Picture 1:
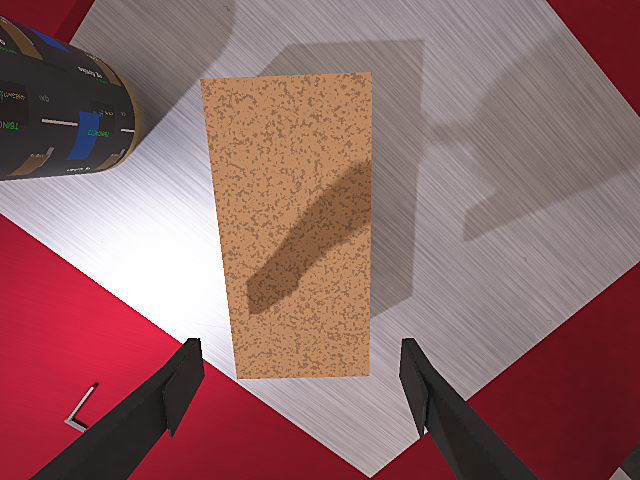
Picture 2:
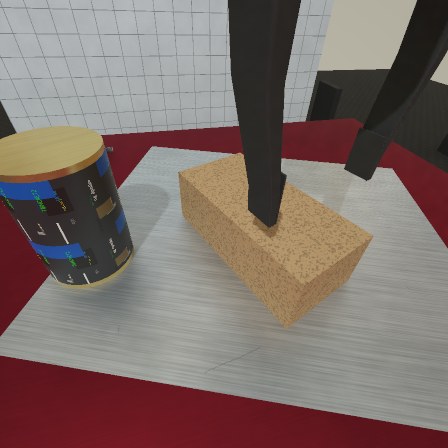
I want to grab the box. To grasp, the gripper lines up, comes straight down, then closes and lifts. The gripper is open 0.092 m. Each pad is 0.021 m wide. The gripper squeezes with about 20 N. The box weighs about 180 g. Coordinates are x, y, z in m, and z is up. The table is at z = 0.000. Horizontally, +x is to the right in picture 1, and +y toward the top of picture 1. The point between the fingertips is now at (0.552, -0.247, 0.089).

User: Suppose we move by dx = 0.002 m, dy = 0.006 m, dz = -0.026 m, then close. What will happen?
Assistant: The fingers miss it, and close on air.

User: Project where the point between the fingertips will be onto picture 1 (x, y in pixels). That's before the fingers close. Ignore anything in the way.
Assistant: (308, 318)

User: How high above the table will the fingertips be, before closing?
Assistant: 0.063 m
